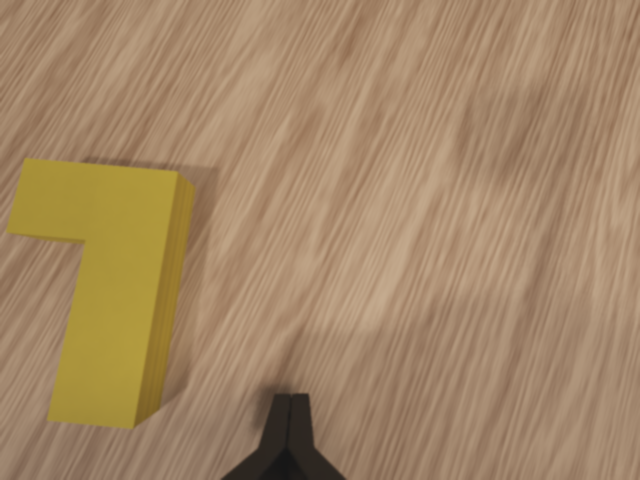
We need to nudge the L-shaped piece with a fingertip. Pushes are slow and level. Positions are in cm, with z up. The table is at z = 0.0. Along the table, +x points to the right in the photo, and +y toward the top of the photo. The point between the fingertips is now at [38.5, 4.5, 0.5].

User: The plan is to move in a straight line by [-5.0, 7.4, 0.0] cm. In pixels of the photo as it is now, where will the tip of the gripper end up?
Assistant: [166, 213]

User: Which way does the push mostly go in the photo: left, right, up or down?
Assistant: up

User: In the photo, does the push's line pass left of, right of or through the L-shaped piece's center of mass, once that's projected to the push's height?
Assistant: Right of it

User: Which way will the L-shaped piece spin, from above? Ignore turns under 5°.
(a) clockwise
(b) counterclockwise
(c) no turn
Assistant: b
